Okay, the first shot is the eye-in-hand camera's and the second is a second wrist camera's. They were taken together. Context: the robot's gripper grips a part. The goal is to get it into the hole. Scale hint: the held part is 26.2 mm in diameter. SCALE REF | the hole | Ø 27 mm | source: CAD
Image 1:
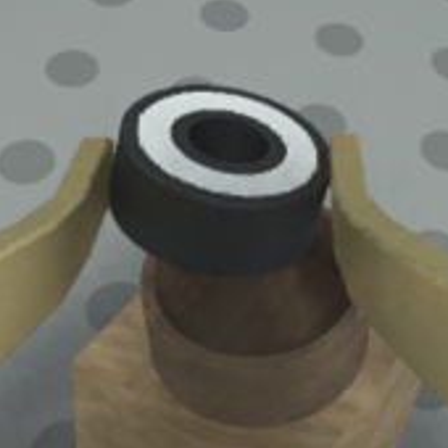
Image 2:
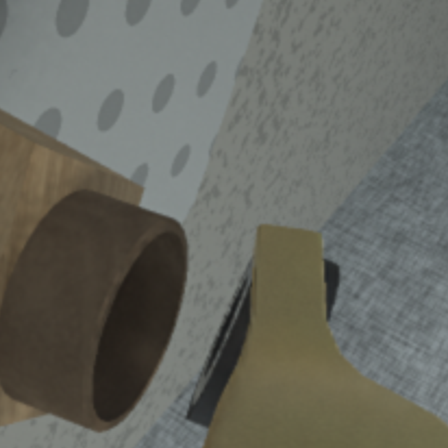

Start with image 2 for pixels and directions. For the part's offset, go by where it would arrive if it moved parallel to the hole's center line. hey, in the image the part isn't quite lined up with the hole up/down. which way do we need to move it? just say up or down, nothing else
down

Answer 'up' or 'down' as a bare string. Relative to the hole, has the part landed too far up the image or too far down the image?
up

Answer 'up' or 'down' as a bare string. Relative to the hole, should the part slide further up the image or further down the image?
down

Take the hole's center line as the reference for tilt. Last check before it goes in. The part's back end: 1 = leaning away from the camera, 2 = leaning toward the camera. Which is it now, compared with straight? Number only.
1

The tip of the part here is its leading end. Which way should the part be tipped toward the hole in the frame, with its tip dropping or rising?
dropping

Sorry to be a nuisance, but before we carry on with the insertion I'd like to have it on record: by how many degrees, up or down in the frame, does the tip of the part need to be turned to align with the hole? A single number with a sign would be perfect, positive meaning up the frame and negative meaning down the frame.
-3°

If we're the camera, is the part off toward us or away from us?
toward us
